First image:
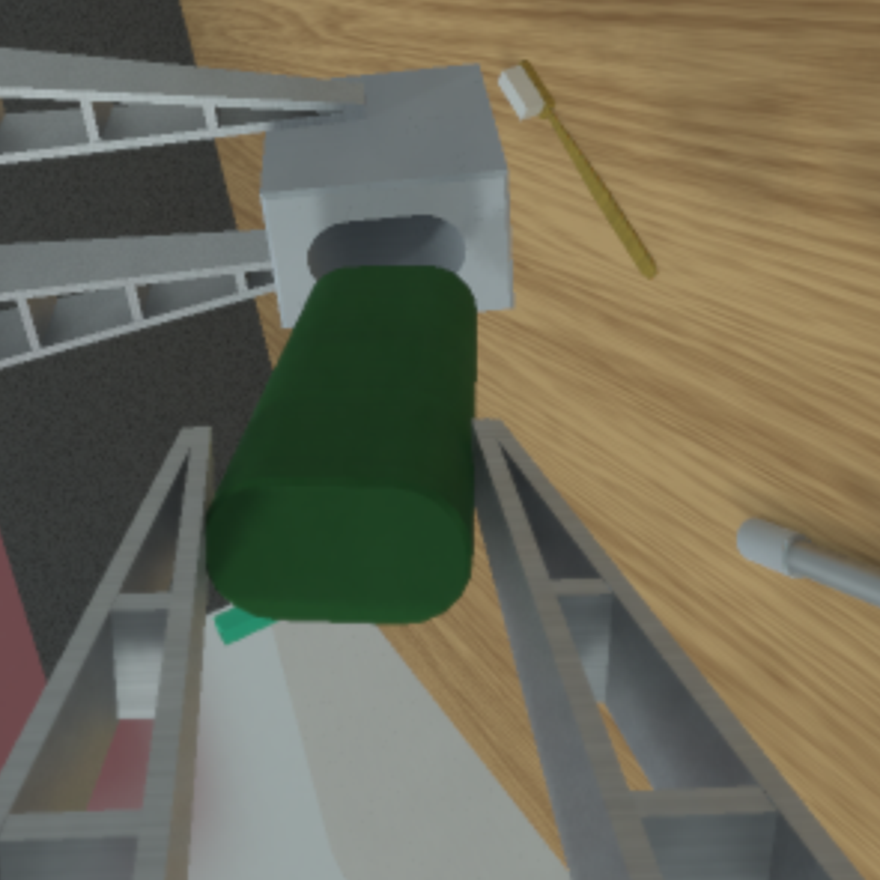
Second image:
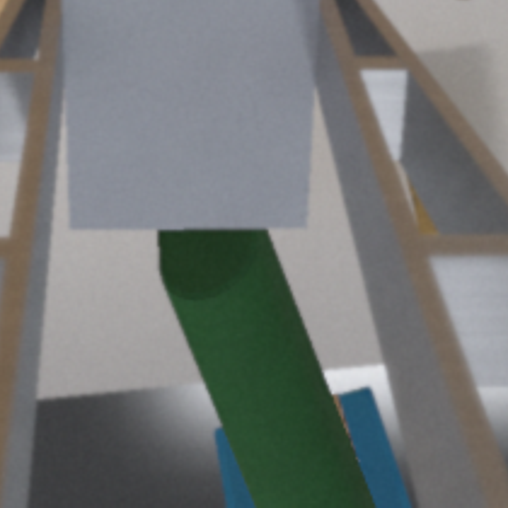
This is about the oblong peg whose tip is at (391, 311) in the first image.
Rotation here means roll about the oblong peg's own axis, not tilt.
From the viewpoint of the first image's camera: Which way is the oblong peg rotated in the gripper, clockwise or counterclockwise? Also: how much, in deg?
Counterclockwise, 3°

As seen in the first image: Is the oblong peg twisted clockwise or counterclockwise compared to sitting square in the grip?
Counterclockwise

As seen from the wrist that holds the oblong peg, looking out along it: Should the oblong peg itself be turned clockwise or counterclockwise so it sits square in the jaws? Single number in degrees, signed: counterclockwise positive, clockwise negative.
-3
